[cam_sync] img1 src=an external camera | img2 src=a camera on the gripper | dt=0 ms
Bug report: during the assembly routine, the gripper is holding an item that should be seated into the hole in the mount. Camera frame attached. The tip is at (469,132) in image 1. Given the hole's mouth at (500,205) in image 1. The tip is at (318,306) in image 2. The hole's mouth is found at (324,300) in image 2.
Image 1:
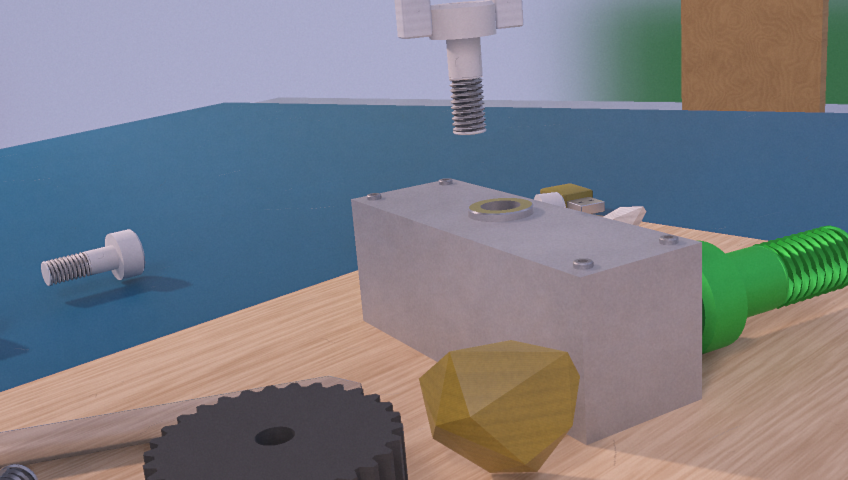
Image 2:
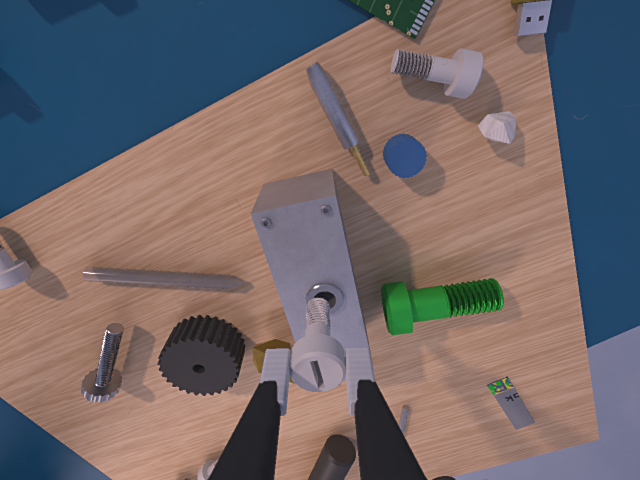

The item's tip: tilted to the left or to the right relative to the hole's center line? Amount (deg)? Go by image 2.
0 deg

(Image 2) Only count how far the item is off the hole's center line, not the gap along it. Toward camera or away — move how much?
12.2 mm away from the camera.

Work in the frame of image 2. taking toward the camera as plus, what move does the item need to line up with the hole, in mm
-12.2 mm

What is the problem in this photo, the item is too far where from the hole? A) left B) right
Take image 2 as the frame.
A

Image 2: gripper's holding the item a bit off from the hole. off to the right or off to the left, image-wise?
to the left
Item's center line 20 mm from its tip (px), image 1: (464,62)
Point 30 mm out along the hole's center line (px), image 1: (494,100)
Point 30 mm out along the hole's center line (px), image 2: (326,344)
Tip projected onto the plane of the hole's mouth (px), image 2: (318,280)
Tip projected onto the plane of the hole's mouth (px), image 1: (474,198)

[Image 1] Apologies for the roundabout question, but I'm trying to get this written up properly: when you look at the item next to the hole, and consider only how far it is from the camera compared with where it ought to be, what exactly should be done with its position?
Move it closer to the camera

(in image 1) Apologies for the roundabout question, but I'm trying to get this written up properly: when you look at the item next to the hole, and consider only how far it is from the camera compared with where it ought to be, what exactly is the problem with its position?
It's too far from the camera
